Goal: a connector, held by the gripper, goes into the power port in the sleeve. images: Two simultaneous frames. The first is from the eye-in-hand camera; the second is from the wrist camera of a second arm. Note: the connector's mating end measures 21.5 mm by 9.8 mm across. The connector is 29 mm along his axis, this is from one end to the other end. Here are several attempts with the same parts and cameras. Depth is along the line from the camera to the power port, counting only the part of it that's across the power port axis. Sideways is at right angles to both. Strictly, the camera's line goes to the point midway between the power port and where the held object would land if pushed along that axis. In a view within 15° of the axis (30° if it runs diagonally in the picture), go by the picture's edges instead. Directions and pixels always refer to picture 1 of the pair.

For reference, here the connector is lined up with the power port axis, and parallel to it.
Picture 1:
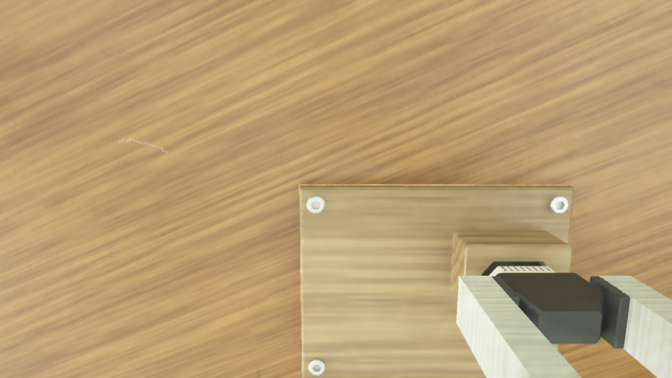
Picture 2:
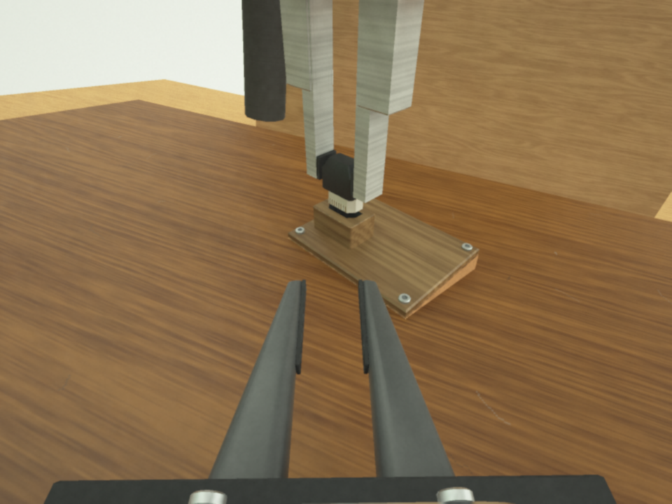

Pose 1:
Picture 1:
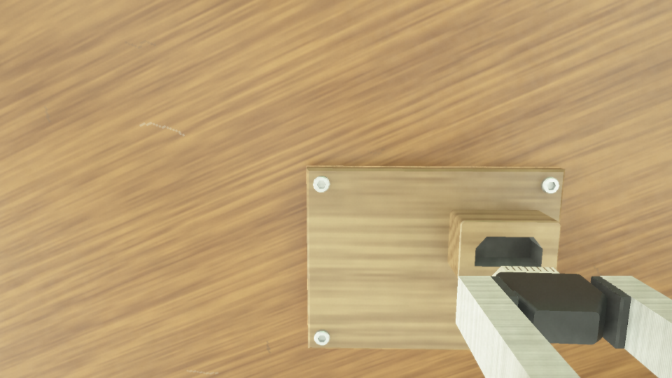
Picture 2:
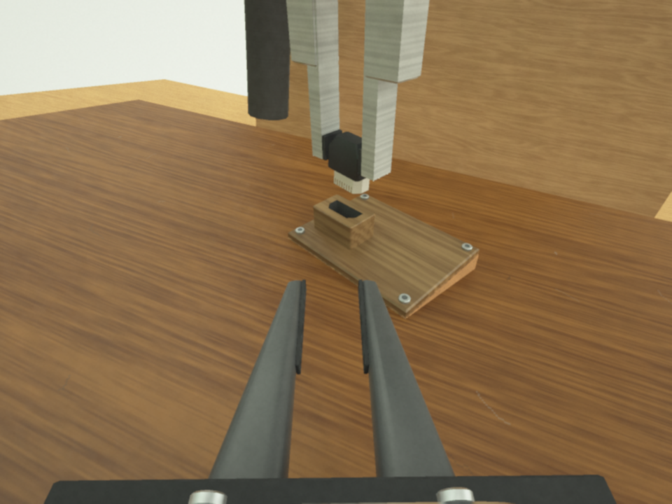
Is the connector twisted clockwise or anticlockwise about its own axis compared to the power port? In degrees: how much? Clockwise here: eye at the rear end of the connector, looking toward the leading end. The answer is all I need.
0°

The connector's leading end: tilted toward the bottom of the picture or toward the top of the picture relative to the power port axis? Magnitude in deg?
0°

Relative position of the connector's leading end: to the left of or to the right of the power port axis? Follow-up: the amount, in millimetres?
right, 0.5 mm

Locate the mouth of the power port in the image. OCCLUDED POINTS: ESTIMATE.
[508, 251]
